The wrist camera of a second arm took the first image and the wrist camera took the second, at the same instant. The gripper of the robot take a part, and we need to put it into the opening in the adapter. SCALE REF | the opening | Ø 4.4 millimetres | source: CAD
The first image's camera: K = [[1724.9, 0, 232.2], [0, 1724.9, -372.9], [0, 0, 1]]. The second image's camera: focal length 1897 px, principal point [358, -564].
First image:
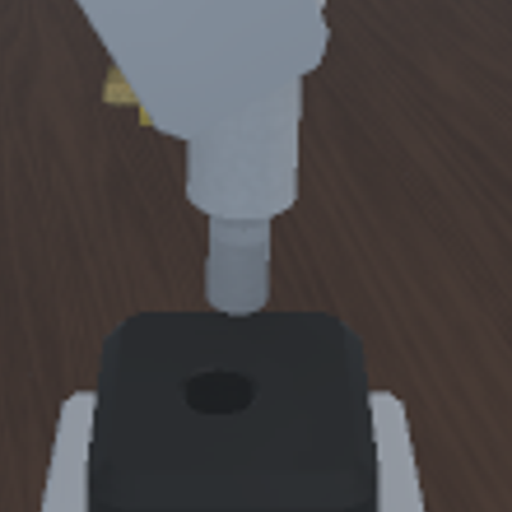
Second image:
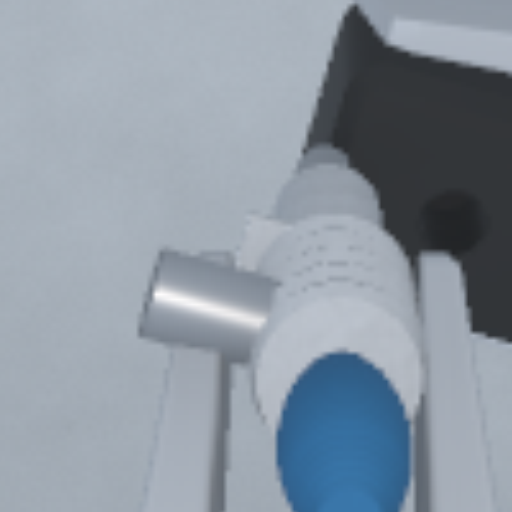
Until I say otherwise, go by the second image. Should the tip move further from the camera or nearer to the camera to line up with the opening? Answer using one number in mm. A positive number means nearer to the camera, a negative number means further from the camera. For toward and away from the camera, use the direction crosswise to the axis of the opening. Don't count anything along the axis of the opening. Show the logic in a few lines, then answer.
The second image: tip at [323, 173], opening at [453, 224]
The first image: tip at [236, 298], opening at [218, 389]
Let g be the gap along the axis, d the offset away from the second image's camera, and s the offset to the right in the second image
s ≈ -8.4 mm
In the second image it looks -4.5 mm out along the axis: 0.42 g + 0.91 d + 0.07 s = -4.5
In the first image it looks 5.3 mm out along the axis: 0.84 g - 0.2 d - 0.51 s = 5.3
Solving: g = 0.2 mm, d = -4.4 mm
=> -4.4
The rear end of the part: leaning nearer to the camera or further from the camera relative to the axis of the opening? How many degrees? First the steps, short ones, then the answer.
If it were straight, the part would be seen about 23° from end-on
It's seen about 21° from end-on
Its rear end leans 23 - 21 = 2° nearer to the camera, so its tip points further from the camera
=> 2° nearer
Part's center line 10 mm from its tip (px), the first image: [242, 152]
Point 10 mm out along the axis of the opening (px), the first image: [218, 230]
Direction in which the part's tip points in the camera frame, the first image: [-0.04, 0.98, 0.18]
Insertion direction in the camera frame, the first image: [0.00, 0.99, 0.16]
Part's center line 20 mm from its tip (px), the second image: [333, 309]
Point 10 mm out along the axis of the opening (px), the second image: [464, 296]
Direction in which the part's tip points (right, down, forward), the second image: [-0.05, 0.00, 1.00]
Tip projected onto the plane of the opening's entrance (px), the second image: [323, 172]
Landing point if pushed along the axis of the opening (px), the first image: [236, 301]
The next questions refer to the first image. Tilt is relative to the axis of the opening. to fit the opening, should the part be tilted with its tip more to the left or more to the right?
right
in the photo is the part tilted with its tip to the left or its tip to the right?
left
